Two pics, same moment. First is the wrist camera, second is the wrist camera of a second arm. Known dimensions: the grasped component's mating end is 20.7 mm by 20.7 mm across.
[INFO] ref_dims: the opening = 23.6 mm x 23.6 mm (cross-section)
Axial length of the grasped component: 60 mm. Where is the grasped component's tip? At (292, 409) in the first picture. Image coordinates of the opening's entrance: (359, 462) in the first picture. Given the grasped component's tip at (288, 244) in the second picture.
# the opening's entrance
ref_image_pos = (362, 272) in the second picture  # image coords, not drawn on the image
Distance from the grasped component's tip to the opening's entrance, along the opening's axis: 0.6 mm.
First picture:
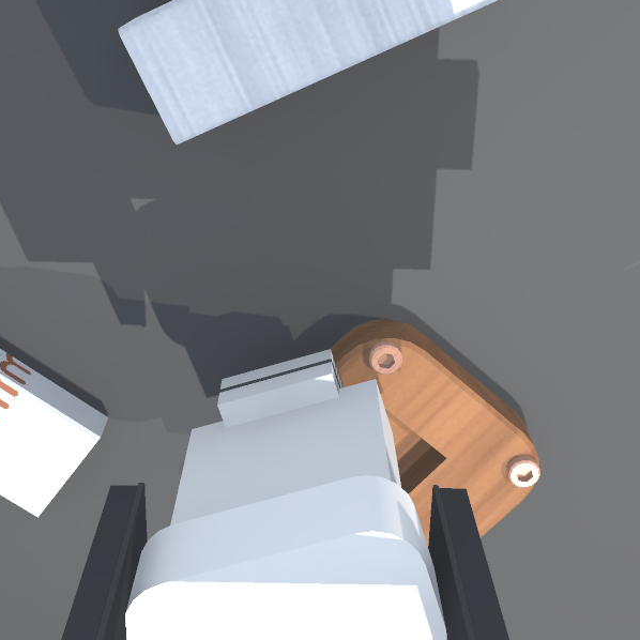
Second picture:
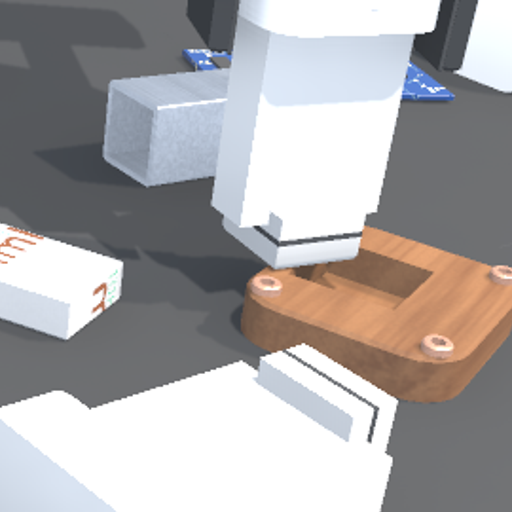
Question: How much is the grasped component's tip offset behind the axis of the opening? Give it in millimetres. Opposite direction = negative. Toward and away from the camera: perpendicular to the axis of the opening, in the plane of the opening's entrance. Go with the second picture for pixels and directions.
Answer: 6.2
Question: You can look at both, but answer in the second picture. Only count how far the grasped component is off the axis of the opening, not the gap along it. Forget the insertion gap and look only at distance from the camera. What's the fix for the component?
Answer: Move it toward the camera.
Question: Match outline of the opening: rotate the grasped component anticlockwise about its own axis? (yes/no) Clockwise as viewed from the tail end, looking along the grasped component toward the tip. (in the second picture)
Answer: Yes
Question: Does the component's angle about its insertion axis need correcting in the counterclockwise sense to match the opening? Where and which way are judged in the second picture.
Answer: Yes.
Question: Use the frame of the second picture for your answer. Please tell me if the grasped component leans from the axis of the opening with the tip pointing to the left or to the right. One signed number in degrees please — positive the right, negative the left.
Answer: 0
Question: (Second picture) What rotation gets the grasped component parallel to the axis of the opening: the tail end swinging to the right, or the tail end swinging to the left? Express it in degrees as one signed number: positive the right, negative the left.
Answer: 0
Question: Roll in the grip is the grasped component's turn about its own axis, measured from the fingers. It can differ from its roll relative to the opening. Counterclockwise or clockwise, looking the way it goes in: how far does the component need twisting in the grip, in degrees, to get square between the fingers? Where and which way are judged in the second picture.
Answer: clockwise, 18 degrees
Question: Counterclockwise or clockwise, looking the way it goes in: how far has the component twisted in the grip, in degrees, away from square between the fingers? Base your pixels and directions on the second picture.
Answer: counterclockwise, 18 degrees
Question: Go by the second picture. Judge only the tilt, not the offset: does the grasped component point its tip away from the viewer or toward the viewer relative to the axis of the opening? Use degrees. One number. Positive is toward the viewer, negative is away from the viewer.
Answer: 0
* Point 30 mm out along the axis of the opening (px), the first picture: (369, 562)
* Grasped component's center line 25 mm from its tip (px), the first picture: (290, 484)
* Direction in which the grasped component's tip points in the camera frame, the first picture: [-0.01, -0.34, 0.94]
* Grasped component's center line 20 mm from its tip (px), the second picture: (305, 152)
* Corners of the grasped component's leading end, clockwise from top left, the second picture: (225, 229), (301, 220), (352, 258), (275, 269)
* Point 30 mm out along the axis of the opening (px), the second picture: (393, 131)
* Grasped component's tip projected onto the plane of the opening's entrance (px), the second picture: (288, 246)
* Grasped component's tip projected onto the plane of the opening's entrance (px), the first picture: (293, 408)
